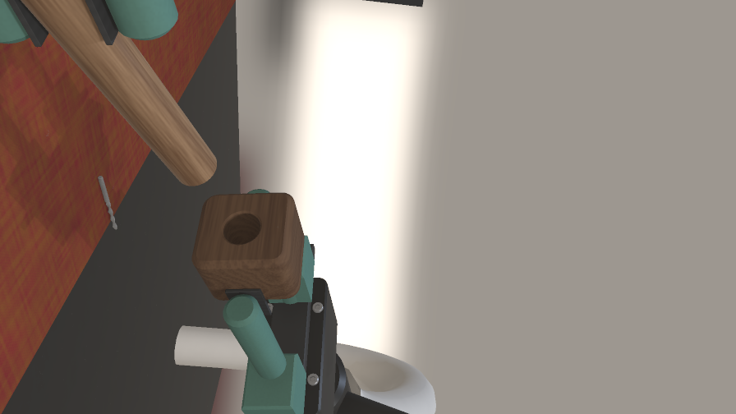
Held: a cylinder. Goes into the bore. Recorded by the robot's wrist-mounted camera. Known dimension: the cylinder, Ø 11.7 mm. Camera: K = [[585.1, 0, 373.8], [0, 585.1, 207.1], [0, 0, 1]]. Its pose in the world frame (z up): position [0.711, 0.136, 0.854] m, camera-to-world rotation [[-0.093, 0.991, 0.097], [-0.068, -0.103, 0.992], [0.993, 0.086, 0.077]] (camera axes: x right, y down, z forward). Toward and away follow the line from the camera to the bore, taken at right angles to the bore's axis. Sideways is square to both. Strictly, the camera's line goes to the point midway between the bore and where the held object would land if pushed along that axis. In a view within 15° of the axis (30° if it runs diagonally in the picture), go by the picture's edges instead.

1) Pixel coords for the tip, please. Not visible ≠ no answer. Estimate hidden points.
(198,169)
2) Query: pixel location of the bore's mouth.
(241,227)
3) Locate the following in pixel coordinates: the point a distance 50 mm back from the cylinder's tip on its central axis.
(97,42)
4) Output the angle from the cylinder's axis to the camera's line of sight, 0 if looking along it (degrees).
39 deg
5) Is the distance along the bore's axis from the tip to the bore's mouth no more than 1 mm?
no
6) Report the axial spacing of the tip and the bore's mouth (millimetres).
29.6 mm
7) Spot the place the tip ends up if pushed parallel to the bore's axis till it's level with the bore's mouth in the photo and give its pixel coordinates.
(226,228)
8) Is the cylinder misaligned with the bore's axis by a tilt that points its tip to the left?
no
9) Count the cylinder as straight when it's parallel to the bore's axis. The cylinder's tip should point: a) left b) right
a
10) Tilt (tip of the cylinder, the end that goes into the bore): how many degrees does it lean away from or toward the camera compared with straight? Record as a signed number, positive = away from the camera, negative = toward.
5°
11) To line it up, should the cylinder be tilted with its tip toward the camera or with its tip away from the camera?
Tilt it 5° with its tip toward the camera.
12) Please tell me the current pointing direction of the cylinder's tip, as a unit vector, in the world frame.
[0.52, 0.82, 0.25]
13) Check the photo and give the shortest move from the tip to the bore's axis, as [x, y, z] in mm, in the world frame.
[-0.8, -0.4, 4.7]
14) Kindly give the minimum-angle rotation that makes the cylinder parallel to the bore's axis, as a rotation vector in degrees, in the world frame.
[-3, 4, -8]
